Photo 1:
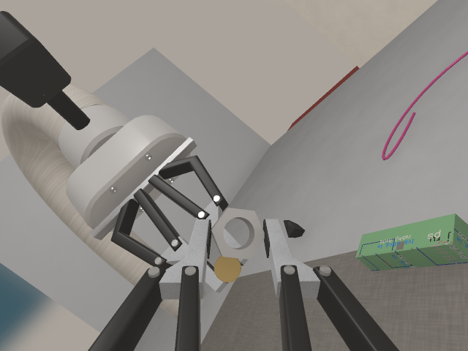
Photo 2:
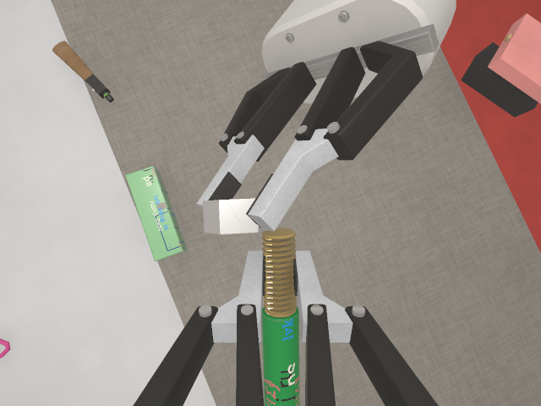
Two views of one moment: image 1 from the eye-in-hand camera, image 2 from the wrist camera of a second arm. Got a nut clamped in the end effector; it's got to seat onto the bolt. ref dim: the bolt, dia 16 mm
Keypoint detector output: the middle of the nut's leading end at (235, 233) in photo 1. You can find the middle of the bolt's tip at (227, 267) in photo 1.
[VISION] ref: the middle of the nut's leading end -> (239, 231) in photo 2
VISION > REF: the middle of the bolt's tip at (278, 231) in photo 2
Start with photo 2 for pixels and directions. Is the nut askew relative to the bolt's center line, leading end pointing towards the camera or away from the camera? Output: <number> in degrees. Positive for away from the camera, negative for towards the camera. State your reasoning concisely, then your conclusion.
Leading end at (239, 231)
10 mm back along its center line: (238, 207)
If it were straight, that would be at (238, 208)
The difference has a component of 0.8 px away from the camera
At about 0.47 px/mm, that's 0.8 / 0.47 = 1.7 mm
Its back end leans asin(1.7 / 10) = 10° that way, so its leading end points towards the camera
=> -10
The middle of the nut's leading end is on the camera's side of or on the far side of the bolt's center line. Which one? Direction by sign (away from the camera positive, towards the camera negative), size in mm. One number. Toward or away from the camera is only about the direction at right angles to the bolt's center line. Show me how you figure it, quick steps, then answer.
Leading end at (239, 231), bolt at (278, 231)
Gap along the axis ≈ 3.3 mm
Pushed straight on, it lands at (239, 238)
Its miss has a component of 5.5 px towards the camera
Scale that way ≈ 0.62 px/mm
Offset = 5.5 / 0.62 = 8.9 mm
=> -8.9
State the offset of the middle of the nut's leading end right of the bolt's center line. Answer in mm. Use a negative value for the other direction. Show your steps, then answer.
Leading end at (239, 231), bolt at (278, 231)
Gap along the axis ≈ 3.3 mm
Pushed straight on, it lands at (239, 238)
Its miss has a component of 39.4 px left
Scale that way ≈ 2.24 px/mm
Offset = 39.4 / 2.24 = 17.6 mm
=> -17.6
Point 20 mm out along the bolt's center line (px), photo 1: (226, 268)
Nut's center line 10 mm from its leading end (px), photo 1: (238, 233)
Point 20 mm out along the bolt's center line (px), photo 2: (277, 188)
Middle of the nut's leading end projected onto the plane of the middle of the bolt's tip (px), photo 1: (235, 233)
